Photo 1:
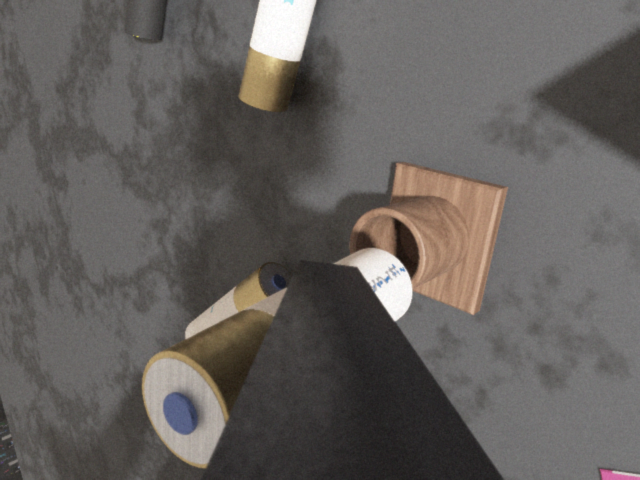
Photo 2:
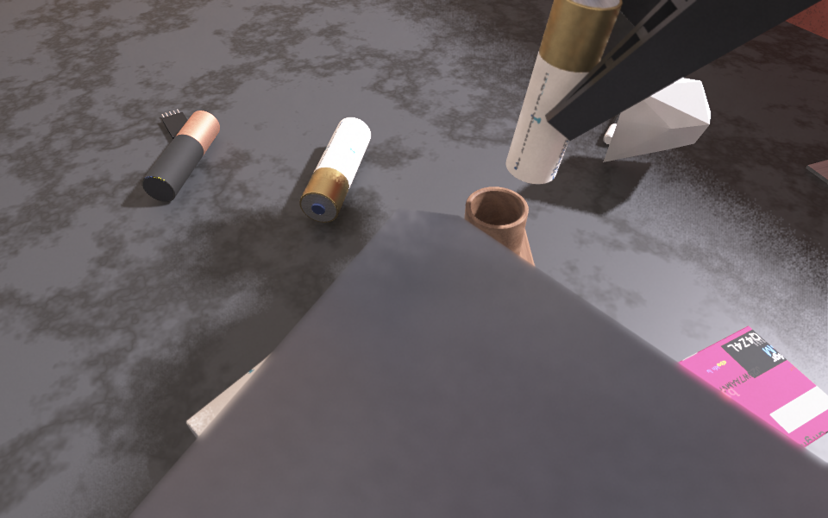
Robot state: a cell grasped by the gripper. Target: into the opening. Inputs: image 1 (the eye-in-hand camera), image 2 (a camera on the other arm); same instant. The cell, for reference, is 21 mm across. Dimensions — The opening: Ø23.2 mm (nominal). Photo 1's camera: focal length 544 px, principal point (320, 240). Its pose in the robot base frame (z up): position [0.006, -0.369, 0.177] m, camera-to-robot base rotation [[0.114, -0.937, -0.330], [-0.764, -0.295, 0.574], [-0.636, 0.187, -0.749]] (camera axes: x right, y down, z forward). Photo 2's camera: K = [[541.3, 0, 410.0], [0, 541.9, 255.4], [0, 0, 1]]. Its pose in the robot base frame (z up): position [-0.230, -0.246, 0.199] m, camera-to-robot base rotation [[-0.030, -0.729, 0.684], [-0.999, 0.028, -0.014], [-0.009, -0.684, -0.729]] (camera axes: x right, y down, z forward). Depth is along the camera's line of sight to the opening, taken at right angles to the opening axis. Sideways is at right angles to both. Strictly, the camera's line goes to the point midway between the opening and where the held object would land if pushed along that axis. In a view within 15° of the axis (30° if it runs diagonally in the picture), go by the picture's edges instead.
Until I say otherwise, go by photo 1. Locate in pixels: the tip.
(376, 285)
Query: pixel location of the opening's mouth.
(384, 252)
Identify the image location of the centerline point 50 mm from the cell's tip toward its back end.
(259, 361)
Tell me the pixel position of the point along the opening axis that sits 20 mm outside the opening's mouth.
(346, 267)
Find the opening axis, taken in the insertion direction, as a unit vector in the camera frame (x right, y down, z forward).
[0.64, -0.19, 0.75]
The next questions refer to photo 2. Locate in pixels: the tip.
(530, 168)
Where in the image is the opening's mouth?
(496, 206)
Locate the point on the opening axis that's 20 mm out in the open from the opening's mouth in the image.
(502, 170)
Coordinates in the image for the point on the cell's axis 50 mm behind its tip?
(569, 53)
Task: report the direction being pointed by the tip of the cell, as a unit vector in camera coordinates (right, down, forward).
[-0.11, 0.67, 0.73]
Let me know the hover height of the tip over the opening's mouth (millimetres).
21.4 mm
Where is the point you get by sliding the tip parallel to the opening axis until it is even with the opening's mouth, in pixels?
(523, 207)
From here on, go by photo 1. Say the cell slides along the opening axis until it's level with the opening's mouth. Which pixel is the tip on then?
(416, 267)
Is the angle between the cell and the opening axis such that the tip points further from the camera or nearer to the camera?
further
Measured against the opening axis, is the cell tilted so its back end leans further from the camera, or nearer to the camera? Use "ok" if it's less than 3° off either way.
nearer
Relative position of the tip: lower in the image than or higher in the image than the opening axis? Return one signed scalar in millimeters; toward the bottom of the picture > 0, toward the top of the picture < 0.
7.8
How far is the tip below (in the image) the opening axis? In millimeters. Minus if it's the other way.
7.8
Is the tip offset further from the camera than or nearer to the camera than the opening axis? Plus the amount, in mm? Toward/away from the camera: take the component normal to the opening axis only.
nearer, 8.5 mm
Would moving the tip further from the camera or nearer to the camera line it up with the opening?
further
